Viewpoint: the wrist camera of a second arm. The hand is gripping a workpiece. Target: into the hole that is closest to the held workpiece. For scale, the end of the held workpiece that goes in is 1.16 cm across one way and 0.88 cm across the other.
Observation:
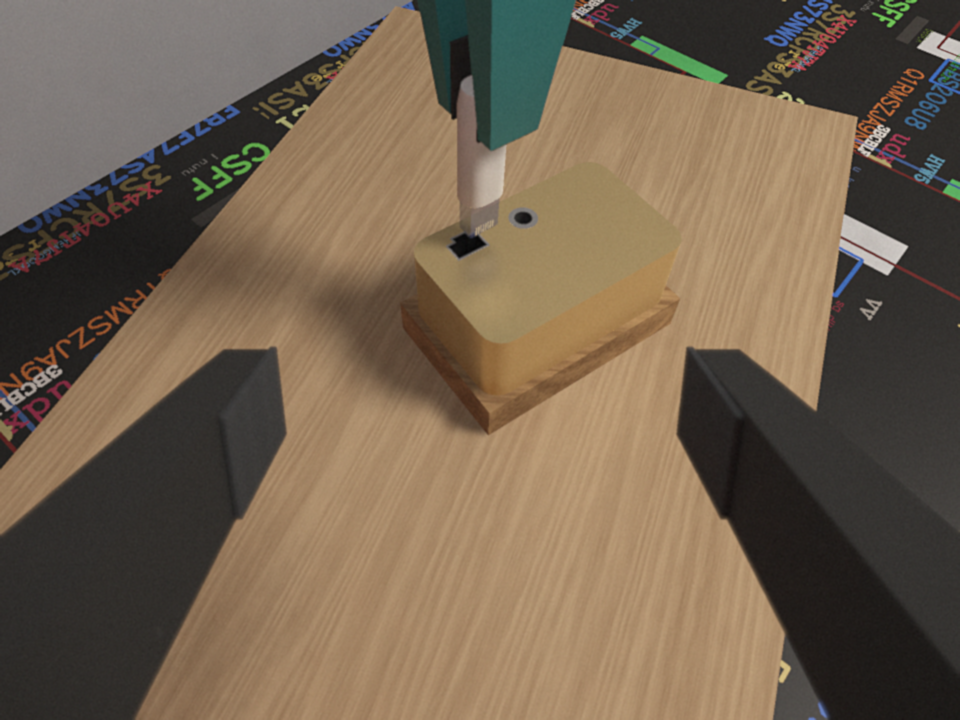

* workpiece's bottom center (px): (478, 225)
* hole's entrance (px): (467, 245)
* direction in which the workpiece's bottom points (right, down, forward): [-0.03, 0.55, 0.84]
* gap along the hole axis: 6.8 mm
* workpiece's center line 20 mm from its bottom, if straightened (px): (479, 181)
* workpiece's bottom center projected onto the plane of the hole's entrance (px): (478, 239)

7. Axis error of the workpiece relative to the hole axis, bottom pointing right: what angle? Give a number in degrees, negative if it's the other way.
-0.5

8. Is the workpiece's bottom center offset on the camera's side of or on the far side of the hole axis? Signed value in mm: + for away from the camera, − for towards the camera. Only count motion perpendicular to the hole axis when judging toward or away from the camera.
3.0

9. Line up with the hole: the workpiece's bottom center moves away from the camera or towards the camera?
towards

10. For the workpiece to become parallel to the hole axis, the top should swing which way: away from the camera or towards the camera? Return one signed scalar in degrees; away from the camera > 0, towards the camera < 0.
1.3

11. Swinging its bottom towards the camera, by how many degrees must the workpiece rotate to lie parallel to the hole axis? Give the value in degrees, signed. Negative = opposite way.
1.3

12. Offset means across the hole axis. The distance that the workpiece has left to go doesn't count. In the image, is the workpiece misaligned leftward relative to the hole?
No
